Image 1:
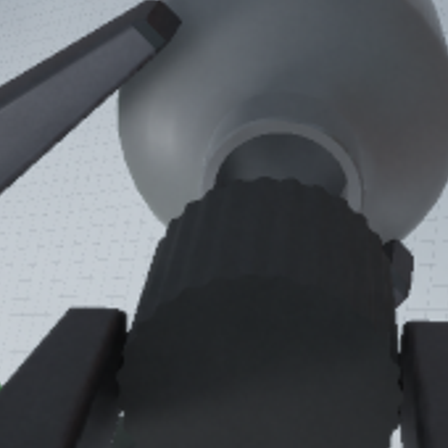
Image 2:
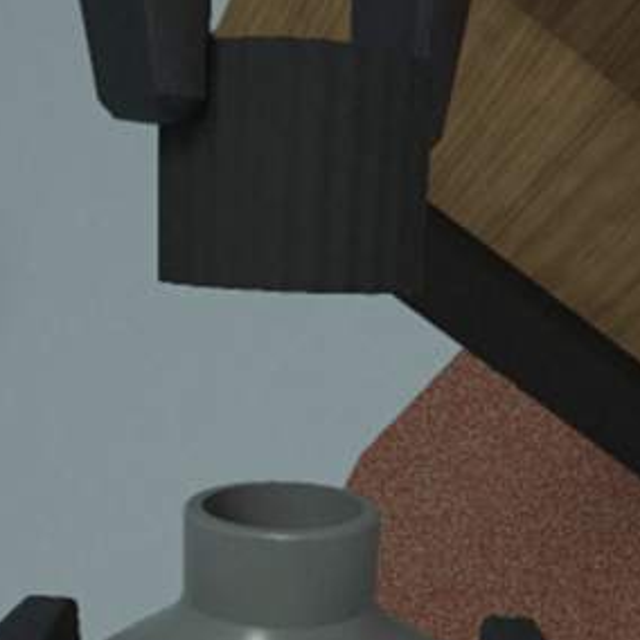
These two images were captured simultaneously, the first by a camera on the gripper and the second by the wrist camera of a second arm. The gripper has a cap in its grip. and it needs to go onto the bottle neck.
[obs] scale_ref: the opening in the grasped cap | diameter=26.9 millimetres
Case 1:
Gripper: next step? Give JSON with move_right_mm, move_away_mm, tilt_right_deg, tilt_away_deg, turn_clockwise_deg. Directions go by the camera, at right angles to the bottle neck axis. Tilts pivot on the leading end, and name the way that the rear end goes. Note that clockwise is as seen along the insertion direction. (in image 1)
{"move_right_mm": 0.0, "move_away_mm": 0.0, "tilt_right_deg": 0, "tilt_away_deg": 0, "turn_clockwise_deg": 0}
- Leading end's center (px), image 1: (271, 286)
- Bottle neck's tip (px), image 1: (281, 195)
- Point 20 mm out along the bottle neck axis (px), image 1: (274, 258)
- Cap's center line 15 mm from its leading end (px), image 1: (264, 351)
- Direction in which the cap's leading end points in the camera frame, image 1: [0.04, -0.42, 0.91]
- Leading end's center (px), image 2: (290, 285)
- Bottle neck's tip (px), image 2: (283, 505)
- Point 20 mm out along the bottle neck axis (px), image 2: (288, 349)
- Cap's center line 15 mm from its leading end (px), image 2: (294, 154)
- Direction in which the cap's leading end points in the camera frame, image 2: [-0.04, 0.96, 0.26]
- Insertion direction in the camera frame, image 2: [-0.04, 0.96, 0.26]
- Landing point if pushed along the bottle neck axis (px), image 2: (283, 505)
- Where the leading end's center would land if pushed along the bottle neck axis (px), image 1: (281, 195)
